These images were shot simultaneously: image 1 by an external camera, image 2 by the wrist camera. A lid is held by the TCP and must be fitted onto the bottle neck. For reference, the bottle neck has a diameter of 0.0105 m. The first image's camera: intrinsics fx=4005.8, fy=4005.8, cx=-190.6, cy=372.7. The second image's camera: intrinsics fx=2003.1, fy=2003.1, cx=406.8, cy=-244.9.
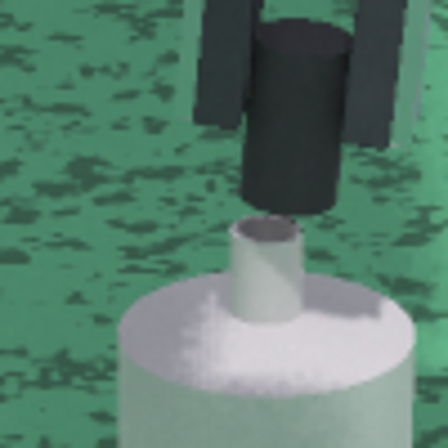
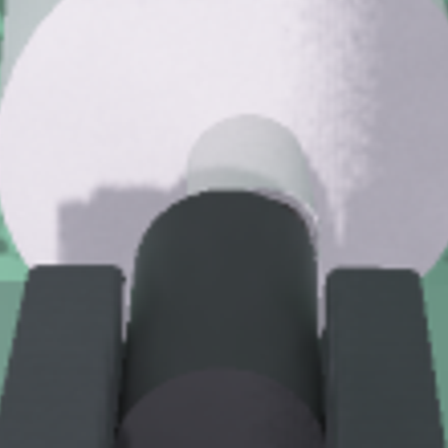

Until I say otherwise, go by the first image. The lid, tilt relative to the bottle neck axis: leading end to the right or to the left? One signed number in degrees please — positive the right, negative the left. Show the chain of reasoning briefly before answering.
Leading end at (287, 197)
20 mm back along its center line: (301, 70)
If it were straight, that would be at (289, 68)
The difference has a component of 12.0 px to the right
At about 7.04 px/mm, that's 12.0 / 7.04 = 1.7 mm
Its tail end leans asin(1.7 / 20) = 5° that way, so its leading end points to the left
Answer: -5
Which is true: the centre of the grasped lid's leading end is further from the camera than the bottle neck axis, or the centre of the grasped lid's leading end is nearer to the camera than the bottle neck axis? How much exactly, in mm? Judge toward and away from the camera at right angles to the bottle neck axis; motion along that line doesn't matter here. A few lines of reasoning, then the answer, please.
The first image: leading end at (287, 197), bottle neck at (266, 227)
The second image: leading end at (225, 269), bottle neck at (258, 245)
Let g be the gap along the axis, d the offset away from the first image's camera, and s the offset to the right in the first image
s ≈ 2.9 mm
In the first image it looks 4.4 mm out along the axis: 0.91 g + 0.4 d = 4.4
In the second image it looks 1.3 mm out along the axis: 0.5 g + 0.86 d - 0.06 s = 1.3
Solving: g = 5.5 mm, d = -1.5 mm
Answer: 1.5 mm nearer
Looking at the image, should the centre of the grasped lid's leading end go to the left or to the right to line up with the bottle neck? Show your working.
Leading end at (287, 197), bottle neck at (266, 227)
Gap along the axis ≈ 5.5 mm
Pushed straight on, it lands at (287, 232)
Its miss has a component of 20.3 px to the right
Scale that way ≈ 6.89 px/mm
Offset = 20.3 / 6.89 = 2.9 mm
Answer: left
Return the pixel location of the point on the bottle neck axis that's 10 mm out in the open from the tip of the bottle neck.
(267, 164)
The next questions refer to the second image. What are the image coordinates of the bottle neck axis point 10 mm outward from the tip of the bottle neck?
(269, 311)
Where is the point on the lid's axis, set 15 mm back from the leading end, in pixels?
(222, 377)
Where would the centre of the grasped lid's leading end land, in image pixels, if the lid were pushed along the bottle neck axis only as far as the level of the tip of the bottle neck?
(221, 233)
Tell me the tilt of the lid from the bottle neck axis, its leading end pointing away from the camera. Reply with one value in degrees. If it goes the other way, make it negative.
1
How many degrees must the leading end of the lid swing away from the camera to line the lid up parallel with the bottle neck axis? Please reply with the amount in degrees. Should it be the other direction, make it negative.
-1
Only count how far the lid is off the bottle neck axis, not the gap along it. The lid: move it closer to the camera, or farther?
Farther
